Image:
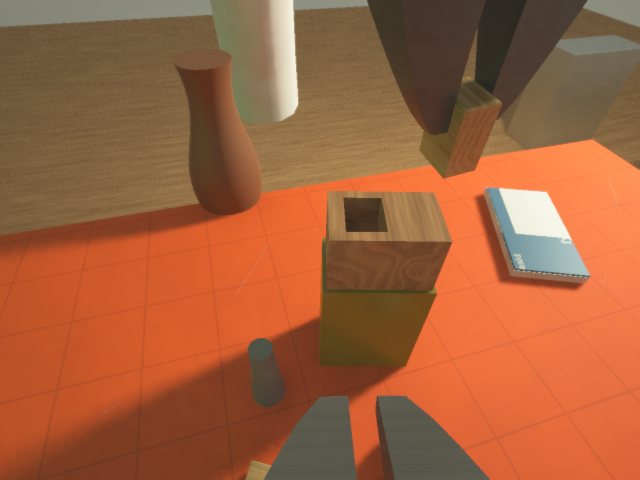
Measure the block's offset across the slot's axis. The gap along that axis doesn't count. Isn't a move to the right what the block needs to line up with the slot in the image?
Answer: No
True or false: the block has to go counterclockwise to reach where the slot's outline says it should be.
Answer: False.
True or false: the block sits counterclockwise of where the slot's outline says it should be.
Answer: True.
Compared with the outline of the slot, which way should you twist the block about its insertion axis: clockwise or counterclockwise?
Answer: Twist it clockwise.
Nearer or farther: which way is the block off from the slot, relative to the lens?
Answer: Farther
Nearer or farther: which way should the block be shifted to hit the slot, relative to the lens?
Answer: Nearer
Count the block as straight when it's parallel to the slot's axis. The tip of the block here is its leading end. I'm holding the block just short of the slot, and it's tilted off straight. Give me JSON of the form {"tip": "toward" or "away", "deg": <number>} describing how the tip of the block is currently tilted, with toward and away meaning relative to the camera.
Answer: {"tip": "away", "deg": 5.6}
